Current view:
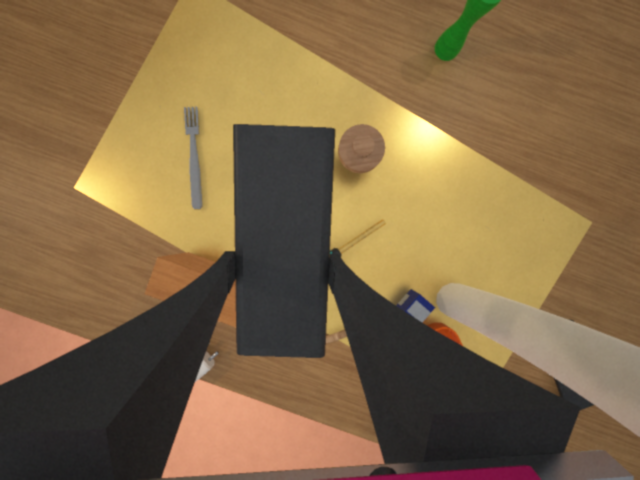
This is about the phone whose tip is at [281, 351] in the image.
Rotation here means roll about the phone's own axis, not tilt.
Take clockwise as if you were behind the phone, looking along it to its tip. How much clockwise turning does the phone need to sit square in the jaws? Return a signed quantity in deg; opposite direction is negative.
-6
